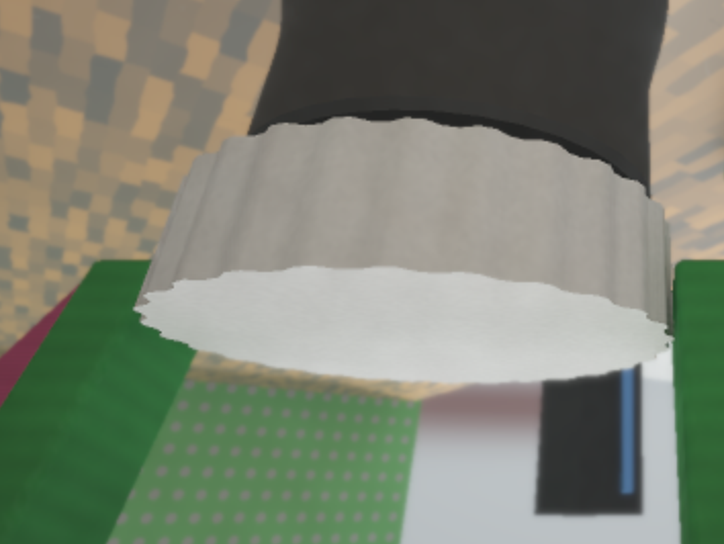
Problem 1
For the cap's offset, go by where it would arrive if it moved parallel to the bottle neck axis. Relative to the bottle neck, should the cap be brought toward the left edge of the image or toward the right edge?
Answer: It should be brought toward the right edge.
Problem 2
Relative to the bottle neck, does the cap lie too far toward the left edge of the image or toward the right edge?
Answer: It lies too far toward the left edge.
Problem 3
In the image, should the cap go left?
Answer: No
